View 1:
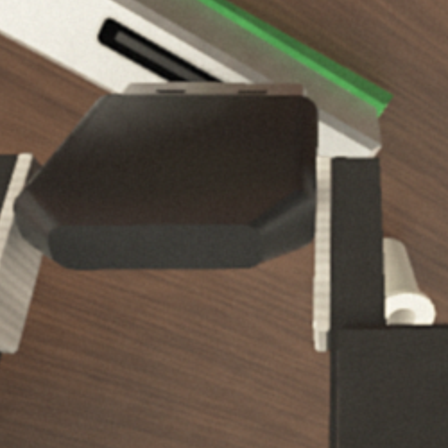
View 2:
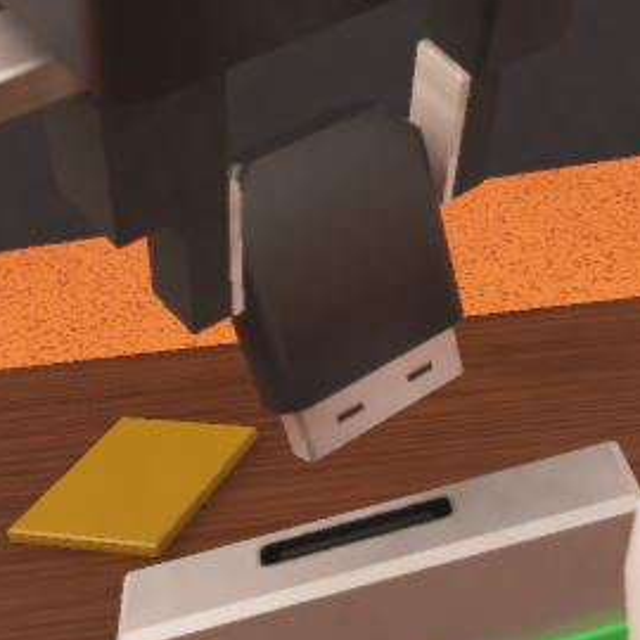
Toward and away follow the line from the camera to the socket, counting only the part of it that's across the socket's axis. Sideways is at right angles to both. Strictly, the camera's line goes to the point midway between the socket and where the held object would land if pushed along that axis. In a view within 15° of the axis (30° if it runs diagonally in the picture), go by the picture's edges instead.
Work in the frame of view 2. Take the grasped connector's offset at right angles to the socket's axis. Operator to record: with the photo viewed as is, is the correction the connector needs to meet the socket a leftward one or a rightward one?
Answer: Leftward

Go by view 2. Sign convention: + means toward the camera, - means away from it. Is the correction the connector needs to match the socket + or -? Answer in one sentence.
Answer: The correction is +.

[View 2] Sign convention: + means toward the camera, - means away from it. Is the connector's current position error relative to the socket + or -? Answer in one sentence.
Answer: The error is -.

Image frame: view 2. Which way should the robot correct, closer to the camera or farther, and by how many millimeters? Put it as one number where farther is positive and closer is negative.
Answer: -6.3 mm

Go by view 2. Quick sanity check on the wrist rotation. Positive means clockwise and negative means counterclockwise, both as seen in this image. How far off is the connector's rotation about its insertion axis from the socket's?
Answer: -32°

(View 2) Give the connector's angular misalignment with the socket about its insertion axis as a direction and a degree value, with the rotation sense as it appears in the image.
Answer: anticlockwise 32 deg

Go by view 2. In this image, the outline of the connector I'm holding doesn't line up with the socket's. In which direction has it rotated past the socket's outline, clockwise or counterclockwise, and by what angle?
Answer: Counterclockwise, 32°.
